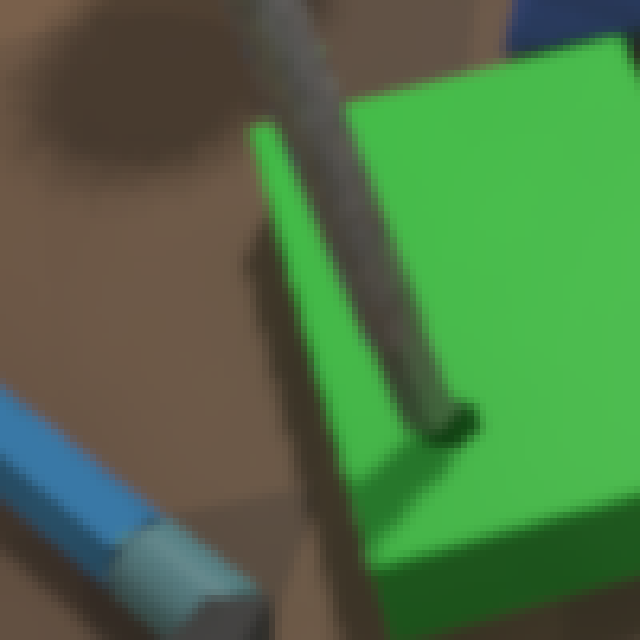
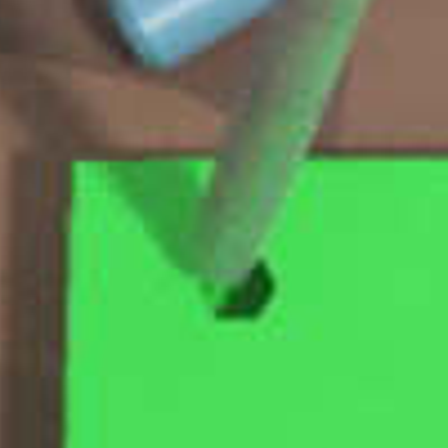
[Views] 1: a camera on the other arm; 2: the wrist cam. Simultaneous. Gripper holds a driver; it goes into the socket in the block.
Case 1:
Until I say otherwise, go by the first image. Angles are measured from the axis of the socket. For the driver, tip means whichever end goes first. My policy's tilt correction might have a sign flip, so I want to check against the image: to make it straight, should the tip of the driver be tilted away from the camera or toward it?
The tip should be tilted away from the camera.
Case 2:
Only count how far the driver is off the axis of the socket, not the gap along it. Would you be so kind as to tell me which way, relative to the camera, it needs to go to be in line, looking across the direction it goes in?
Away from the camera
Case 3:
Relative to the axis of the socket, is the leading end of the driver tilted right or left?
right
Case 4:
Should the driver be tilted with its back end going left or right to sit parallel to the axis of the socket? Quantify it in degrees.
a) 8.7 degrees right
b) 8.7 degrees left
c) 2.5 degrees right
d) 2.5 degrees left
a
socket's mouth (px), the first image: (449, 423)
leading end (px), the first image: (429, 415)
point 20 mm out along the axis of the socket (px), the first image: (421, 268)
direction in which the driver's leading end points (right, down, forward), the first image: [0.26, 0.74, 0.62]
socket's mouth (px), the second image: (237, 286)
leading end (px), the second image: (222, 253)
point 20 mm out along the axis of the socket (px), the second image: (213, 218)
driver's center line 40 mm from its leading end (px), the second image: (309, 26)
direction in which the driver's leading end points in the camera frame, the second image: [-0.22, 0.38, 0.90]
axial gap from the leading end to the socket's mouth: 3.0 mm
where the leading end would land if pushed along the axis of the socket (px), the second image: (226, 263)
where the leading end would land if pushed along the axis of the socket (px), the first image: (433, 436)
